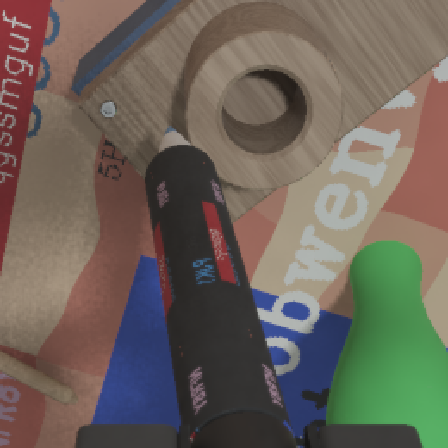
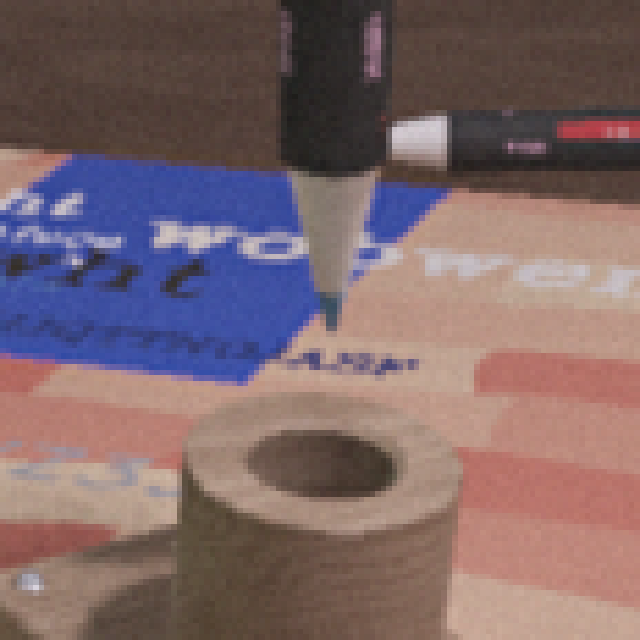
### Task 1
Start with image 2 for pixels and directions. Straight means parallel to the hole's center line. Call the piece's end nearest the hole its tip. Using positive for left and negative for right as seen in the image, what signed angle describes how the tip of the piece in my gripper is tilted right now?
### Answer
-4°
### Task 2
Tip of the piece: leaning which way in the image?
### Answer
Right
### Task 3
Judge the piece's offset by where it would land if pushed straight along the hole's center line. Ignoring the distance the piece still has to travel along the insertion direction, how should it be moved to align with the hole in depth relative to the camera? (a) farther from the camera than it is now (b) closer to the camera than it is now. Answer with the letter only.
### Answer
b
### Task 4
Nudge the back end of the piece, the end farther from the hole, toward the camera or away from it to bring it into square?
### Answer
Away from it
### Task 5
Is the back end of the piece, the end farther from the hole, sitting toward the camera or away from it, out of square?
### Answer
Toward the camera
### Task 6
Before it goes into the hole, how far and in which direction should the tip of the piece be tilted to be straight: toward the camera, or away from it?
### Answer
5° toward the camera
